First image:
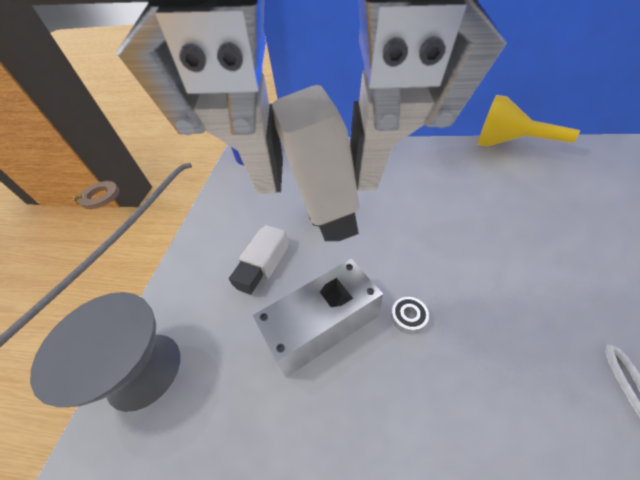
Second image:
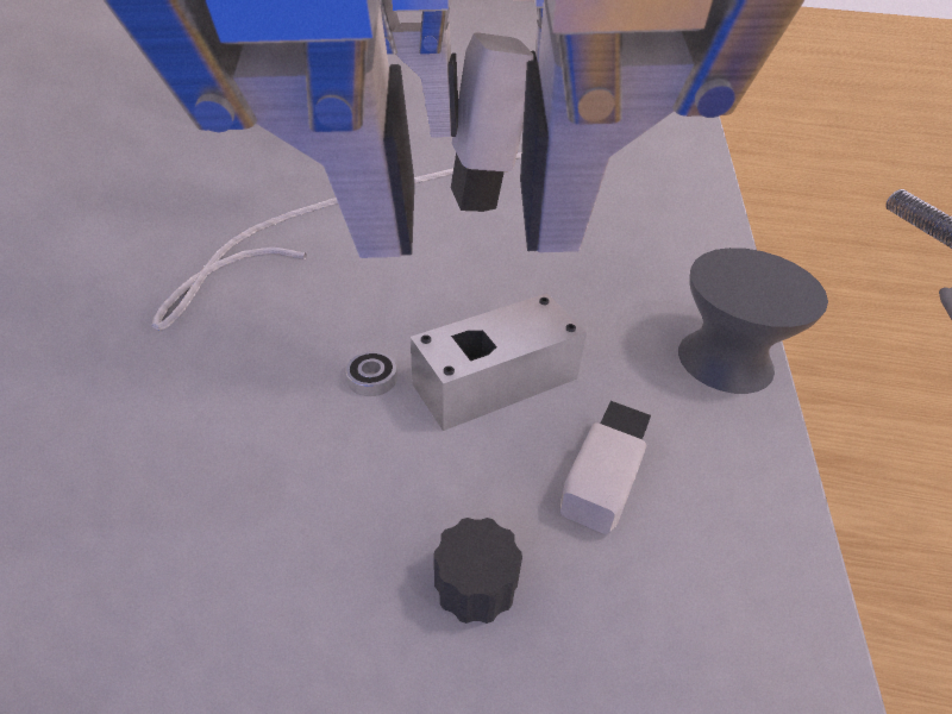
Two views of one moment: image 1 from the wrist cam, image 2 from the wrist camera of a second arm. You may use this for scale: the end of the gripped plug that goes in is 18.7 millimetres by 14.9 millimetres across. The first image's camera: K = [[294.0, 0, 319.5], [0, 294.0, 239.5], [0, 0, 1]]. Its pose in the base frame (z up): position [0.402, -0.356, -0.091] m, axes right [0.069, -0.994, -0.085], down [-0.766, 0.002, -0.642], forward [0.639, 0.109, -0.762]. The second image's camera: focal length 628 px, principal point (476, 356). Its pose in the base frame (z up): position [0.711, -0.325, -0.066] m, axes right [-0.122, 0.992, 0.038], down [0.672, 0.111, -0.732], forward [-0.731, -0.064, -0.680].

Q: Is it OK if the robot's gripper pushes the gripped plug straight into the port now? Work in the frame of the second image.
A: No. Tilt the gripped plug's tail end 8° to the left and 4° toward the viewer, pivoting on its bottom. Turn it 16° anticlockwise, as seen from its tail end. Move the gripped plug 3.3 mm to the right and 5.2 mm toward the viewer. Then push it straight in.
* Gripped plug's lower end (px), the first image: (336, 225)
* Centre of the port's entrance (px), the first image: (335, 293)
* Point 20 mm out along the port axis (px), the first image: (333, 276)
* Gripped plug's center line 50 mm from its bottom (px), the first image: (308, 127)
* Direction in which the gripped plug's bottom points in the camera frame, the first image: [0.21, 0.58, 0.79]
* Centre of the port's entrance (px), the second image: (475, 343)
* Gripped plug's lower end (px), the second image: (473, 200)
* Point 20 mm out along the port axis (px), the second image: (477, 309)
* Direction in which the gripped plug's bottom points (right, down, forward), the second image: [-0.17, 0.76, 0.63]
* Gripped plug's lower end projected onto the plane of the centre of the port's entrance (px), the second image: (468, 335)
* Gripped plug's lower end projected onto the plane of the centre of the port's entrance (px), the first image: (340, 300)
